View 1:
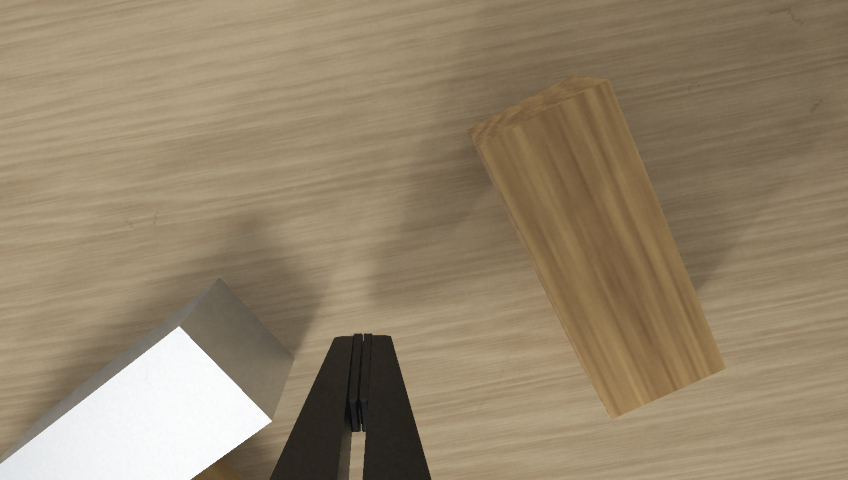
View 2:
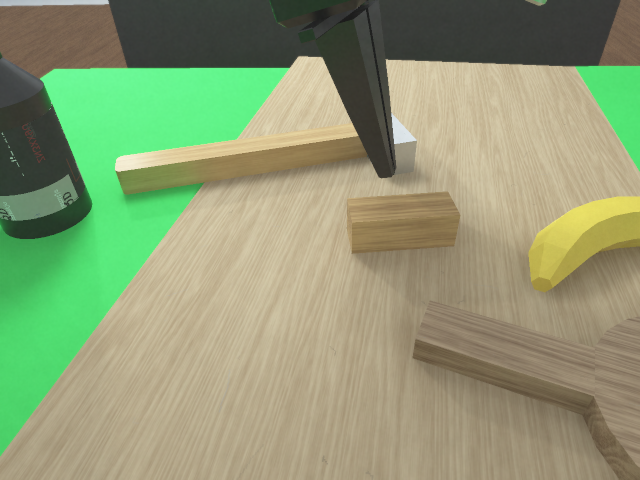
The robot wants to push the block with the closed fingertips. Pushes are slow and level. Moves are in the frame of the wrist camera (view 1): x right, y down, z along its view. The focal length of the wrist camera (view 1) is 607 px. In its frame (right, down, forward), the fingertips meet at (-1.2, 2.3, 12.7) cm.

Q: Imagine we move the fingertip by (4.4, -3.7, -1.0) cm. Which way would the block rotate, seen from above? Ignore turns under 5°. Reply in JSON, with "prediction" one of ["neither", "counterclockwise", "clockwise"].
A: {"prediction": "clockwise"}
